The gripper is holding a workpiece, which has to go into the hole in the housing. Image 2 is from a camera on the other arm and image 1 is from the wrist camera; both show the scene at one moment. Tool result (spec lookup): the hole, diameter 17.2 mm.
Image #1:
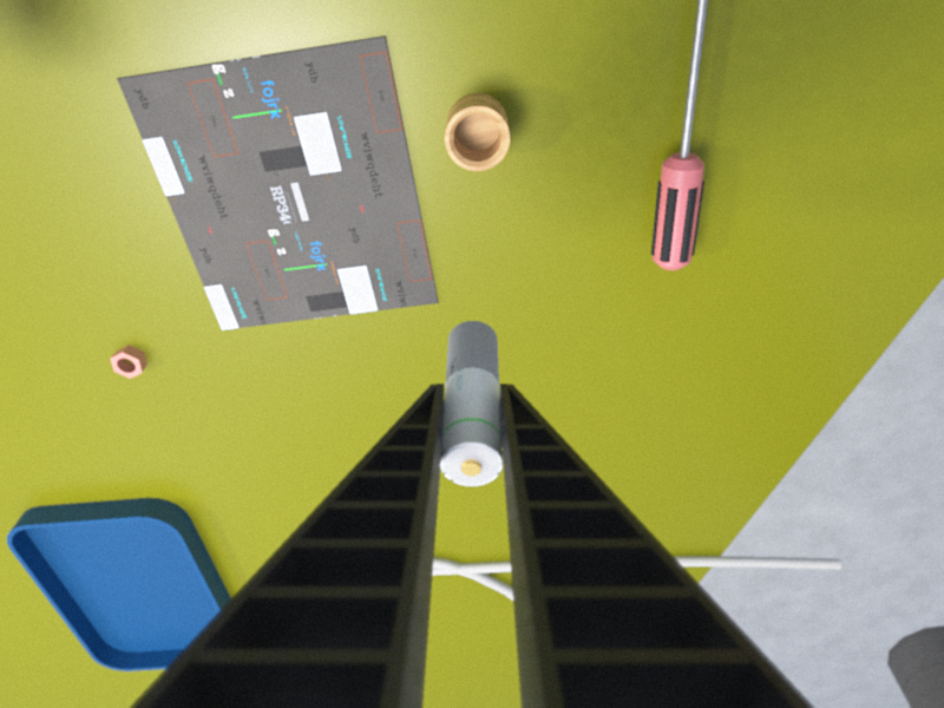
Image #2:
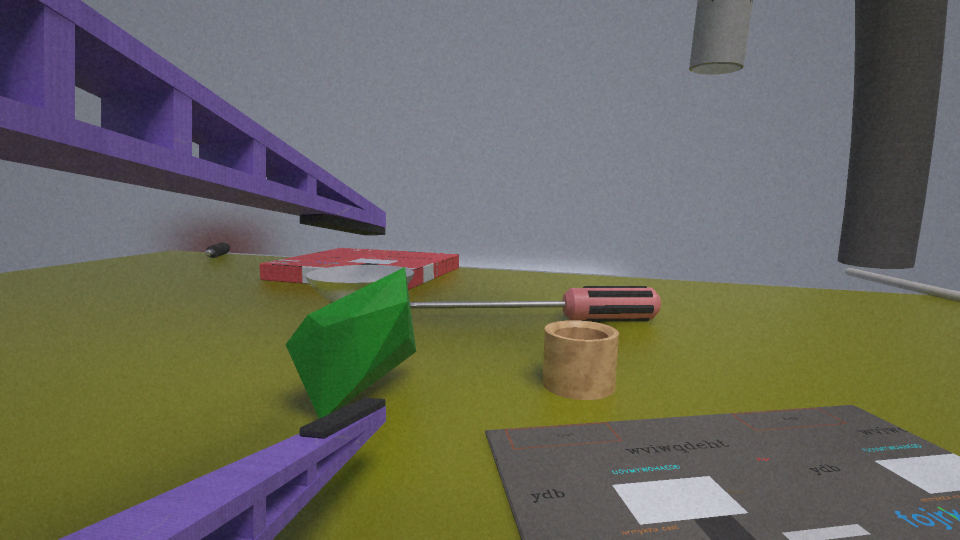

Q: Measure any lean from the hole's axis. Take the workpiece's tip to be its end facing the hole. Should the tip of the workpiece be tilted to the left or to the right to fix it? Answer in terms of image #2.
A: The tip should be tilted to the right.

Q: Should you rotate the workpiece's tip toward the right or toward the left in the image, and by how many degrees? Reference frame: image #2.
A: Toward the right, 2°
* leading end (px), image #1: (472, 340)
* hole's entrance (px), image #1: (477, 139)
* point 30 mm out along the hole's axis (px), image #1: (477, 167)
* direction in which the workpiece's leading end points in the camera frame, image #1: [0.01, -0.60, 0.80]
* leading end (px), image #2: (715, 69)
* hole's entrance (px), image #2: (581, 330)
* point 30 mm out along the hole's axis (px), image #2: (586, 236)
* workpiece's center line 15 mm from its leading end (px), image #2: (723, 12)
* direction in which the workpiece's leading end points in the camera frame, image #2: [-0.05, 0.98, 0.19]
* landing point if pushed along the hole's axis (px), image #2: (690, 332)
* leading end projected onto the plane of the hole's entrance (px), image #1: (472, 229)

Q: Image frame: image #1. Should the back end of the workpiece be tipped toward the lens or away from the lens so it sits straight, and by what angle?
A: Toward the lens, 2°

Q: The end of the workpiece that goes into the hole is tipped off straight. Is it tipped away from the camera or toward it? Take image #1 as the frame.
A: toward

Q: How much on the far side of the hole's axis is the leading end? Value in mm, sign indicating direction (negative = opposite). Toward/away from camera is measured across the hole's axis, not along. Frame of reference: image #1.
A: 35
